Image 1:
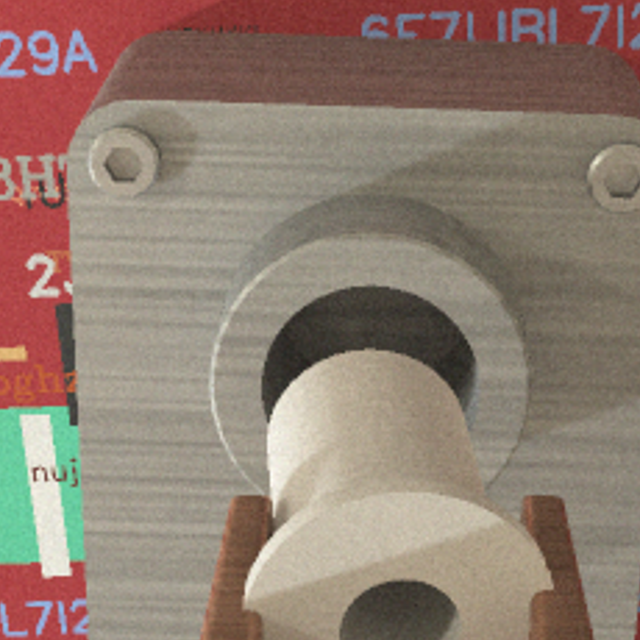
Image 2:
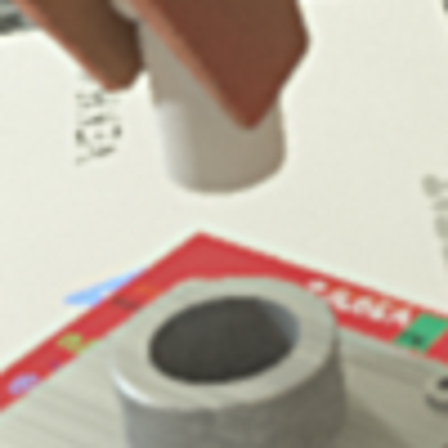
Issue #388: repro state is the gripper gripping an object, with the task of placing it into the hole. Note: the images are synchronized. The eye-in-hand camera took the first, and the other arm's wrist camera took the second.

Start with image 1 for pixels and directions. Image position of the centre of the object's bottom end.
(367, 441)
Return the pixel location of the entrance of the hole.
(370, 391)
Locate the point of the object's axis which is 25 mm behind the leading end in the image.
(396, 610)
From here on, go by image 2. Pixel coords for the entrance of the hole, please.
(224, 339)
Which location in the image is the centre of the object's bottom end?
(224, 156)
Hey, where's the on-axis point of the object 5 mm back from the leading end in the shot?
(220, 124)
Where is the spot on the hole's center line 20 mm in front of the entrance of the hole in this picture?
(202, 207)
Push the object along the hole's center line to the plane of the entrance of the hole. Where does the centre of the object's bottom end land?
(250, 317)
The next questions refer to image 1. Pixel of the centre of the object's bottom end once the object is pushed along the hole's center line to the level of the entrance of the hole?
(370, 335)
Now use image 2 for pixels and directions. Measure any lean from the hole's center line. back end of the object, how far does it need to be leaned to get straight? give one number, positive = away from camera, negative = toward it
+7°
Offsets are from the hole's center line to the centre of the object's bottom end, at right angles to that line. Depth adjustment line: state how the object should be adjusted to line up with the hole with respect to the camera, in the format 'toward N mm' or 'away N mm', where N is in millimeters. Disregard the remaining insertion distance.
toward 3.8 mm
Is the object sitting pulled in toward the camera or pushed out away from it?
Pushed out away from the camera, 3.8 mm.
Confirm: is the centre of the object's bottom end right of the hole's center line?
yes
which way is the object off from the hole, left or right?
right
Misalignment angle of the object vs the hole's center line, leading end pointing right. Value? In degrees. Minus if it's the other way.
-1
